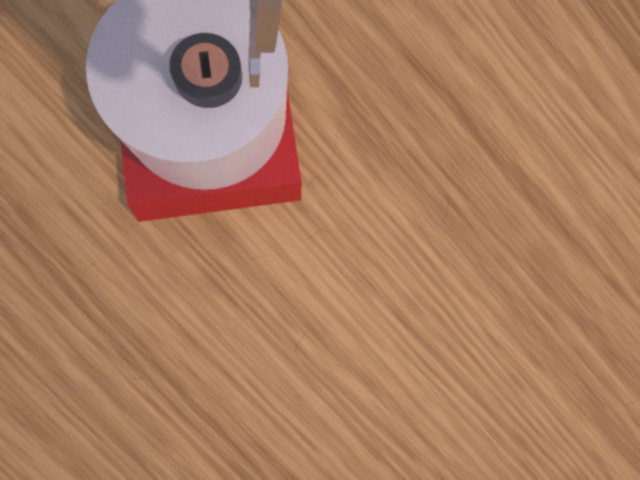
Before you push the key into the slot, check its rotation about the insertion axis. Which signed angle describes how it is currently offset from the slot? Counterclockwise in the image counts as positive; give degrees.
-5°
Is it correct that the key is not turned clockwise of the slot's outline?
No
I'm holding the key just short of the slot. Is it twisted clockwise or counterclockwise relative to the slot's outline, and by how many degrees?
Clockwise, 5 degrees.
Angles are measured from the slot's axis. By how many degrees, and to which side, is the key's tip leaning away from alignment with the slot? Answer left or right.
4 degrees, left
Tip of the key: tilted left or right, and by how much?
Left by 4°
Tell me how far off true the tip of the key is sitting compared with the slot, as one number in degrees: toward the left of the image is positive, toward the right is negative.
4°
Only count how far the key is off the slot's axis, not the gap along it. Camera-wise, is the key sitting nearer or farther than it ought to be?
nearer
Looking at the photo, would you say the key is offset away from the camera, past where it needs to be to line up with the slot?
No
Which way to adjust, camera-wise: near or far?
Far.
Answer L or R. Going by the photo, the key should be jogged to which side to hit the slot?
L
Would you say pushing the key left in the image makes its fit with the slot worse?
No
